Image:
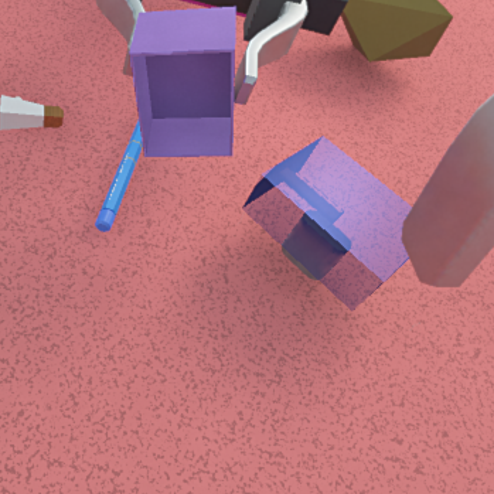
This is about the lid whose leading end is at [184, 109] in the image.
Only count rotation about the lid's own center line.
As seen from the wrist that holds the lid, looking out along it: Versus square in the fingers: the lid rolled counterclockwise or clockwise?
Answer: Clockwise

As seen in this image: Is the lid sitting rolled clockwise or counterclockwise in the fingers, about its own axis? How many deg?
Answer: Counterclockwise, 18°

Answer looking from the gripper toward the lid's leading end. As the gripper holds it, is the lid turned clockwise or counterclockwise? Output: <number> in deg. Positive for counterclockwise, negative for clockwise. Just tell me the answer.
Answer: -18
